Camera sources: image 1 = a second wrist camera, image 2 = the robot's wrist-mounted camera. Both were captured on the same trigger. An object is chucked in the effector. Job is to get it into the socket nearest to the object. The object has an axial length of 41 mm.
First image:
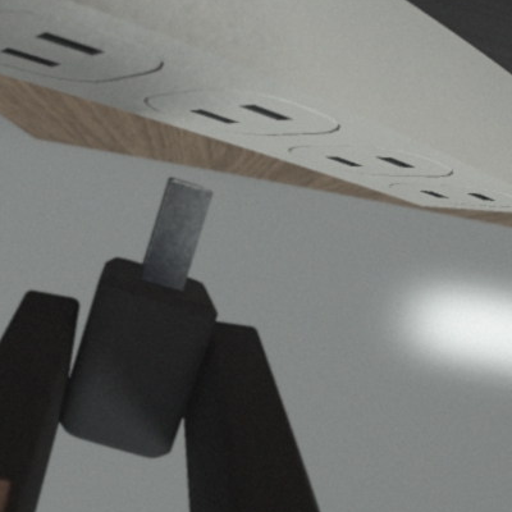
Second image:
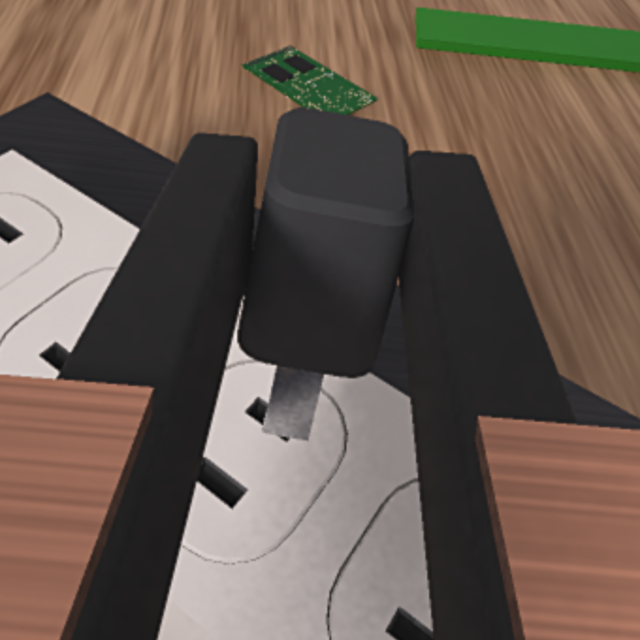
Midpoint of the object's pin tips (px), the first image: (189, 183)
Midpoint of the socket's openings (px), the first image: (239, 114)
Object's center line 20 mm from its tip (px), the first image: (152, 305)
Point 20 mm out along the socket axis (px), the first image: (216, 240)
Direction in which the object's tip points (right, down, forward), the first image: [0.29, -0.96, -0.04]
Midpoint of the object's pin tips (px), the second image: (289, 397)
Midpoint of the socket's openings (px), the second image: (246, 449)
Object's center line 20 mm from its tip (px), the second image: (314, 285)
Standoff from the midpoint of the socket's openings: 12.1 mm
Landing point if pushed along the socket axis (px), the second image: (284, 451)
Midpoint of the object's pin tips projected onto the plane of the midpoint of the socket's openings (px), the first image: (203, 107)
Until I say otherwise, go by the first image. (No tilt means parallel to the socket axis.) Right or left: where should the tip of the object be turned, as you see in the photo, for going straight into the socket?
left
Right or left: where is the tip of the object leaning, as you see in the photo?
right
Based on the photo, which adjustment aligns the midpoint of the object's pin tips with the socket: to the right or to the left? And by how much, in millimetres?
Right, 5.7 mm
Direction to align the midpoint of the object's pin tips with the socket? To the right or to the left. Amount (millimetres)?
Right, 5.7 mm
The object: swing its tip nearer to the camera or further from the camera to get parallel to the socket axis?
Further
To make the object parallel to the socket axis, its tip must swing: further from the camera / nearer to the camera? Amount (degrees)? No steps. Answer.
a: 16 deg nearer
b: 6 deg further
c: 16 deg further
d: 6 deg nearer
b
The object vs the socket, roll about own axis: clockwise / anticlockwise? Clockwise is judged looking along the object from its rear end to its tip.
Anticlockwise
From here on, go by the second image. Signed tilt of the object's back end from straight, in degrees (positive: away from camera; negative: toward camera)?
+6°
